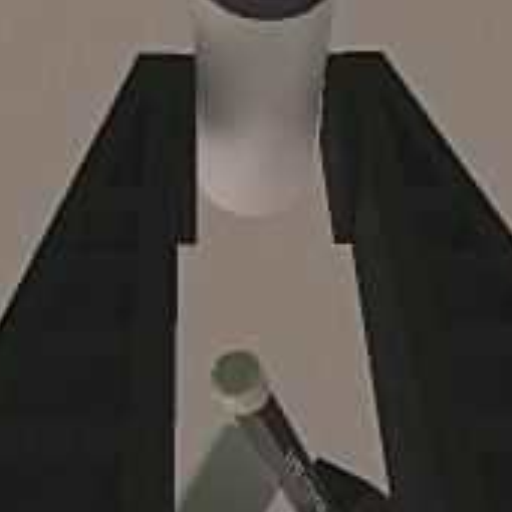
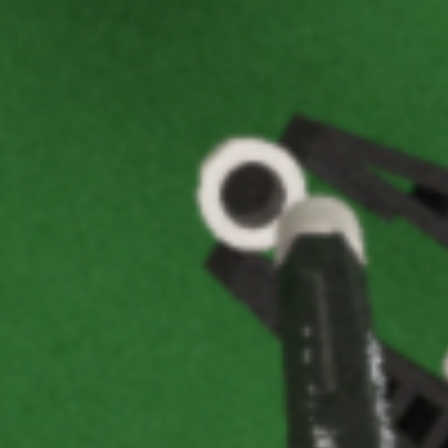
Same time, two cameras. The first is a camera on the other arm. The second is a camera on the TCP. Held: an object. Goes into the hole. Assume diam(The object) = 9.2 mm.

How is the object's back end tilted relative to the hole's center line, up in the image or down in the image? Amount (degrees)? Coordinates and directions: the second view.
22° down

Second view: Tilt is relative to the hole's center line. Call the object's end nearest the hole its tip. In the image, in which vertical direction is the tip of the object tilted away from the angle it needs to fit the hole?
Up

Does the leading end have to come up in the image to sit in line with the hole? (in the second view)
yes

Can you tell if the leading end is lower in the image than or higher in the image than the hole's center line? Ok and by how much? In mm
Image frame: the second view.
1.3 mm lower
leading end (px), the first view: (233, 370)
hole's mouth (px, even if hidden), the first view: (252, 166)
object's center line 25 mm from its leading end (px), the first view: (273, 437)
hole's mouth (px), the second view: (253, 195)
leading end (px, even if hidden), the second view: (316, 231)
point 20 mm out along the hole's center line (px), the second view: (258, 202)
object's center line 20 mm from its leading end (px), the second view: (326, 320)
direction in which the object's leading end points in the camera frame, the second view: [-0.05, -0.61, 0.79]
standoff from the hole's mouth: 60.9 mm
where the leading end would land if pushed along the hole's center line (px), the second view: (285, 204)
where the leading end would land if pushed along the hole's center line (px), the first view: (243, 196)

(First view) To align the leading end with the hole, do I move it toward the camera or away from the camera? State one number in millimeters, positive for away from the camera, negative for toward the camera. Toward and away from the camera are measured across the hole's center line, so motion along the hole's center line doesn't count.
4.7

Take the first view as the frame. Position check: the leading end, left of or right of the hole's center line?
left

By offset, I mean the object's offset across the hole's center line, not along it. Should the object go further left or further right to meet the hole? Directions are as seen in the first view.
right
